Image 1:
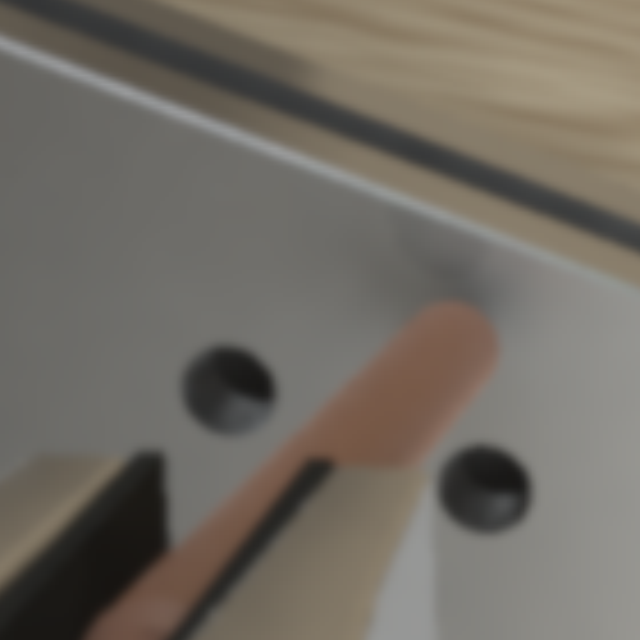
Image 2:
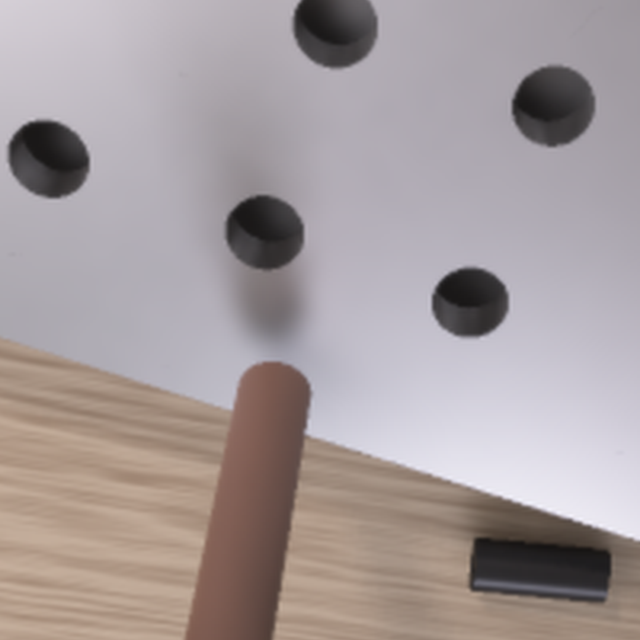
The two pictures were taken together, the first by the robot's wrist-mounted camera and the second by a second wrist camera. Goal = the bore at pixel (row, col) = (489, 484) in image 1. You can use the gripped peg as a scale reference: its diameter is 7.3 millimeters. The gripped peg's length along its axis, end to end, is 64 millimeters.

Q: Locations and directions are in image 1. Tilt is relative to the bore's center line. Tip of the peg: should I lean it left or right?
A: Right.
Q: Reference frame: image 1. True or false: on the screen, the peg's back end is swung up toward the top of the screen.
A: True
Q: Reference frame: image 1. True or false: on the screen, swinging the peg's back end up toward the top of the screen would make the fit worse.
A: True
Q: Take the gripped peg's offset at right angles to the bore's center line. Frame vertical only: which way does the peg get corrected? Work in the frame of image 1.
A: Toward the bottom
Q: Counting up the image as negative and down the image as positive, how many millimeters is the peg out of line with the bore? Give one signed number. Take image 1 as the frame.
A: -14 mm
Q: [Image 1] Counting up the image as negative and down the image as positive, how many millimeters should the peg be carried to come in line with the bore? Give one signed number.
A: +14 mm
